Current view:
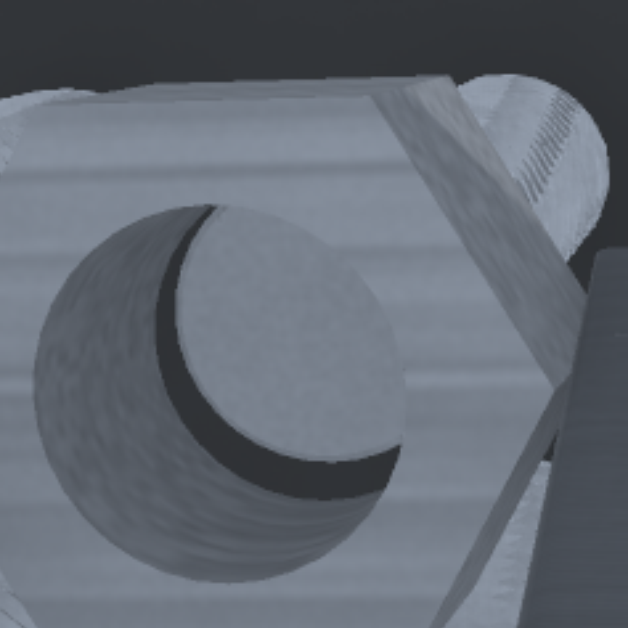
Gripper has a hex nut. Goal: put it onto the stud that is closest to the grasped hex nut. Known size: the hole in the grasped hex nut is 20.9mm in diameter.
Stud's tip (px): (323, 315)
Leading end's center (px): (316, 336)
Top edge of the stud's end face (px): (319, 173)
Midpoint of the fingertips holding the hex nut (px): (316, 320)
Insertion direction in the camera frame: [0.03, -0.10, 0.99]
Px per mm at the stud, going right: 15.7
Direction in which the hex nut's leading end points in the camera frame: [0.09, -0.09, 0.99]
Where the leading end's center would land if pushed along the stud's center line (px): (326, 328)
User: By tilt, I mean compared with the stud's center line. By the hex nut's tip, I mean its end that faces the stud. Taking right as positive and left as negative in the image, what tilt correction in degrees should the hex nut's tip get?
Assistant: -3°
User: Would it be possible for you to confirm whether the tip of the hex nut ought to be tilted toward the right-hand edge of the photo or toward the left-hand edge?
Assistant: It ought to be tilted toward the left-hand edge.
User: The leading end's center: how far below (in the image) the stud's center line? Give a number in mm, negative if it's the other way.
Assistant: 1
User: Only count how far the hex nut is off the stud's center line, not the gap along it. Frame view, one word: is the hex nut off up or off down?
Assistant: down
